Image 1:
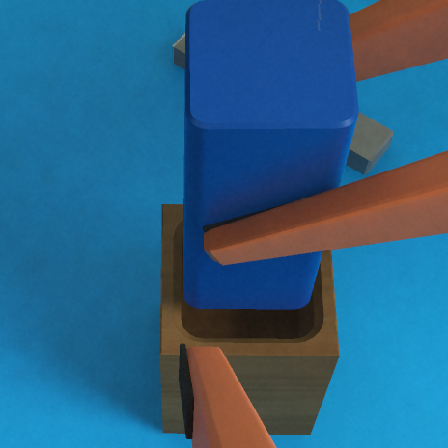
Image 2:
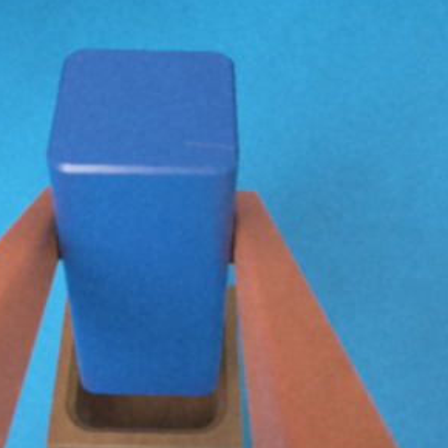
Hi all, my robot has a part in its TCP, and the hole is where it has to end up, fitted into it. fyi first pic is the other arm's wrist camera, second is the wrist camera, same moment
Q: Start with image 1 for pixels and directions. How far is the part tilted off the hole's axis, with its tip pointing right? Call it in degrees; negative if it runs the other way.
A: 0
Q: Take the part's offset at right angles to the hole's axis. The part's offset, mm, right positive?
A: -1.0 mm
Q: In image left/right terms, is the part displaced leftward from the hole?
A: Yes
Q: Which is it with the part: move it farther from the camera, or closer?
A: Move it closer to the camera, 0.7 mm.
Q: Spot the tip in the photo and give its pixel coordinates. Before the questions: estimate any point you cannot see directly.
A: (245, 255)
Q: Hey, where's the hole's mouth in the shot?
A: (246, 275)
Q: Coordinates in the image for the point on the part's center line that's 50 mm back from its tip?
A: (261, 128)
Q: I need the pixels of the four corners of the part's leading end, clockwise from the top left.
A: (186, 206), (301, 206), (307, 308), (186, 307)
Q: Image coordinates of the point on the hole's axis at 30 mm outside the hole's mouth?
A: (255, 211)
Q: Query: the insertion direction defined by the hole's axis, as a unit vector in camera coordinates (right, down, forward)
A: [0.05, 0.45, 0.89]
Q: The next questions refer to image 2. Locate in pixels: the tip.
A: (151, 335)
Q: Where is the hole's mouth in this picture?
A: (148, 358)
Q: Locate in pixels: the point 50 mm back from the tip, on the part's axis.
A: (147, 186)
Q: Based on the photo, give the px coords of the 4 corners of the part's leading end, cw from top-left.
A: (94, 282), (212, 284), (214, 394), (82, 391)
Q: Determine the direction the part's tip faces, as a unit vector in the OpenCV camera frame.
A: [-0.01, 0.70, 0.72]
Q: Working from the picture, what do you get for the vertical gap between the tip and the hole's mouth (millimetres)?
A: 8.7 mm
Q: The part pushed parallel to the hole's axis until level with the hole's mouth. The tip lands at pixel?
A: (152, 355)
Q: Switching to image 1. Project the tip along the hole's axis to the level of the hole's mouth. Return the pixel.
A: (243, 273)
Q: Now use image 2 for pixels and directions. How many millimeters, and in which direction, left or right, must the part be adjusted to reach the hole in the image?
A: 0.9 mm, left
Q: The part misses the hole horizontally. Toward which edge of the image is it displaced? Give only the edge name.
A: right
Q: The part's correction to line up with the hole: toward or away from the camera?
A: Toward
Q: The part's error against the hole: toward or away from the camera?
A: Away
